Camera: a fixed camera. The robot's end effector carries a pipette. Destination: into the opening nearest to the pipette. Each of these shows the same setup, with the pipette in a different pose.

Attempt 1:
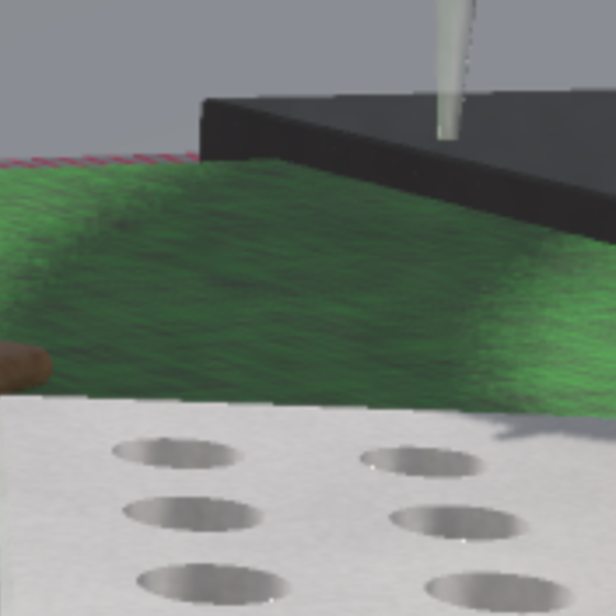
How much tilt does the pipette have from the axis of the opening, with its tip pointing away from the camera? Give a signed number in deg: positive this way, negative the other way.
1
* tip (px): (448, 139)
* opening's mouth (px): (425, 462)
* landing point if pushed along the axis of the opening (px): (426, 457)
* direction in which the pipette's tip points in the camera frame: [-0.05, 0.91, 0.41]
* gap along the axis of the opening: 19.5 mm

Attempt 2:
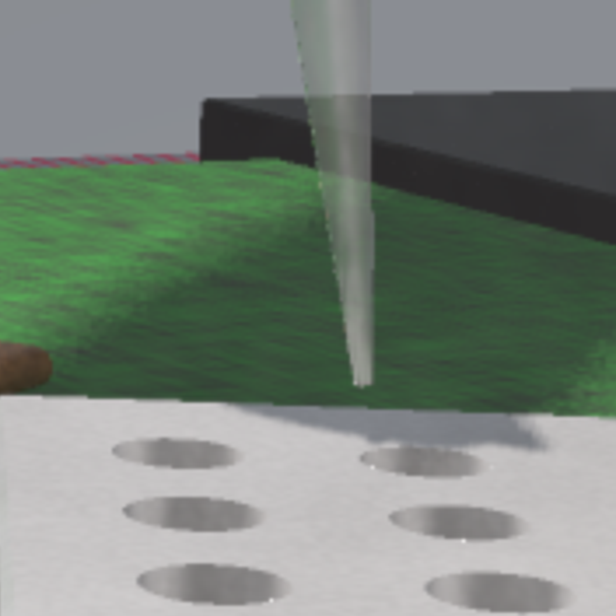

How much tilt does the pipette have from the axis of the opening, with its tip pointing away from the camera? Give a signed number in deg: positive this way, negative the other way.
1
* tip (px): (363, 383)
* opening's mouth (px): (425, 462)
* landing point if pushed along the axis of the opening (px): (360, 445)
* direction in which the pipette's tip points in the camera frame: [0.08, 0.91, 0.40]
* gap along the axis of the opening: 3.9 mm

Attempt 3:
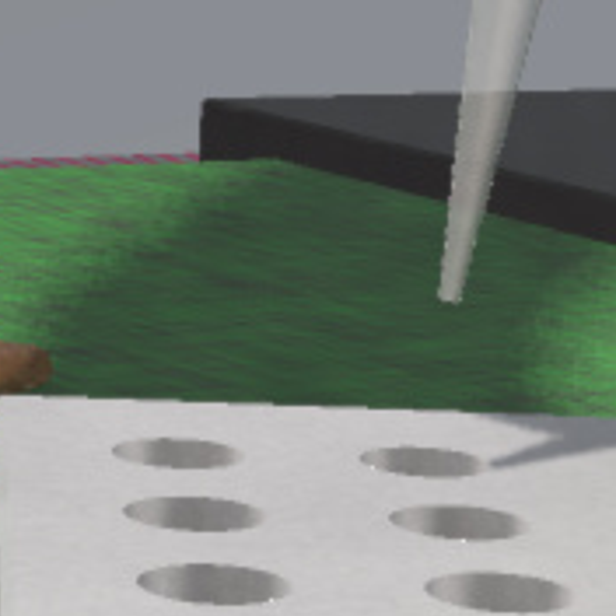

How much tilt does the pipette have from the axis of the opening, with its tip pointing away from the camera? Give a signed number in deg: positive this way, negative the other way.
-10
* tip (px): (448, 301)
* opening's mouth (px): (425, 462)
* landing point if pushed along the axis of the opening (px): (436, 480)
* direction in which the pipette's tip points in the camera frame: [-0.19, 0.96, 0.22]
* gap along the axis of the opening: 10.8 mm

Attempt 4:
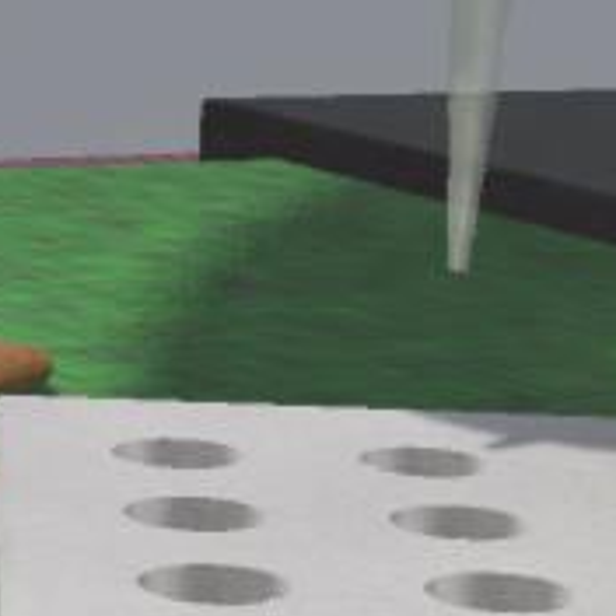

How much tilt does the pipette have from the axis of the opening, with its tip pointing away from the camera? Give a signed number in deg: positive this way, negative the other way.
-1
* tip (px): (457, 269)
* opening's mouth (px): (425, 462)
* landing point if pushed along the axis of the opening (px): (444, 459)
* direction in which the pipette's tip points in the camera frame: [-0.09, 0.92, 0.38]
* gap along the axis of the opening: 11.8 mm

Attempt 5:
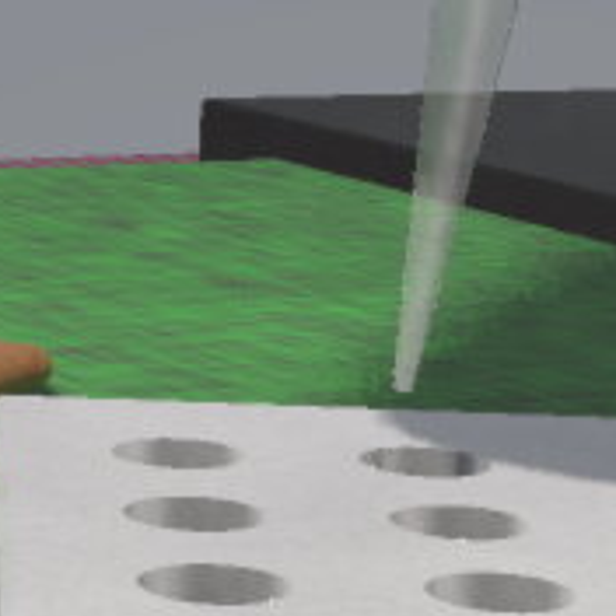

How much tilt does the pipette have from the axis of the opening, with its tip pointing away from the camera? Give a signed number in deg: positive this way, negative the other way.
5
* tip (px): (402, 389)
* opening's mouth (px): (425, 462)
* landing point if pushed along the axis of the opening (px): (397, 466)
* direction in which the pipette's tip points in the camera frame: [-0.18, 0.87, 0.47]
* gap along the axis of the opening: 4.8 mm
